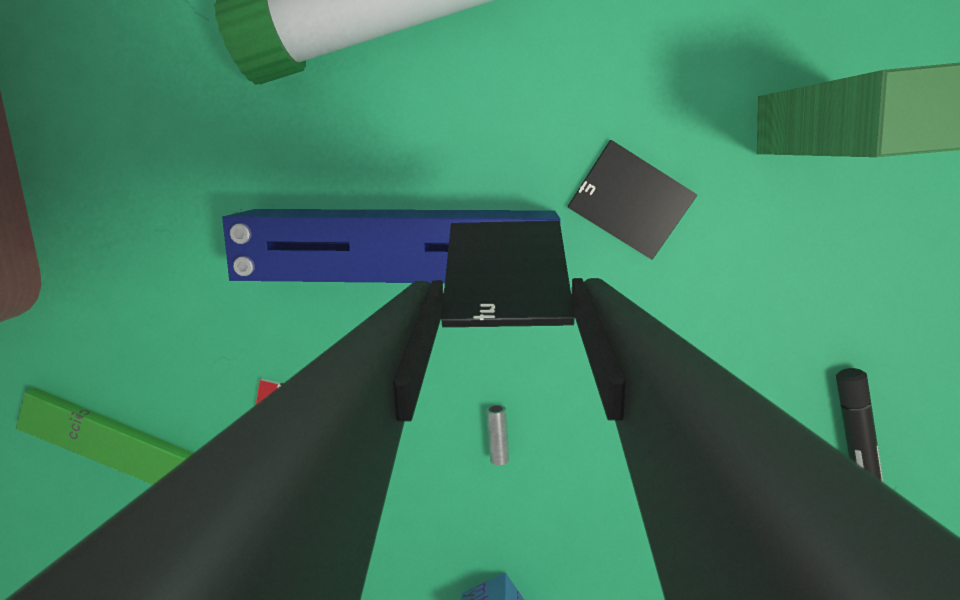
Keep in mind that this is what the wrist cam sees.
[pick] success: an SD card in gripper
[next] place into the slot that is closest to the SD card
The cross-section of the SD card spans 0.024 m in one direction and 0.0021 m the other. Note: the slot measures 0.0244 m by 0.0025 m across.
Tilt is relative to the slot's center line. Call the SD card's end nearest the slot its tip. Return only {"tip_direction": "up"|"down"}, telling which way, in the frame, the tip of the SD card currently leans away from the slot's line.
{"tip_direction": "up"}
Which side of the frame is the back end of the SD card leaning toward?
Right
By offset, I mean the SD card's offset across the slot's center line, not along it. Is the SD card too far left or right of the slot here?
right
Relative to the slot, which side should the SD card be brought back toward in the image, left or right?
Left
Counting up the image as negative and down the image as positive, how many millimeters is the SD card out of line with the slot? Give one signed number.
-11.1 mm
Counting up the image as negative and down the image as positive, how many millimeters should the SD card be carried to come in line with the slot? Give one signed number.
+11.1 mm
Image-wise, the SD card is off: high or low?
High
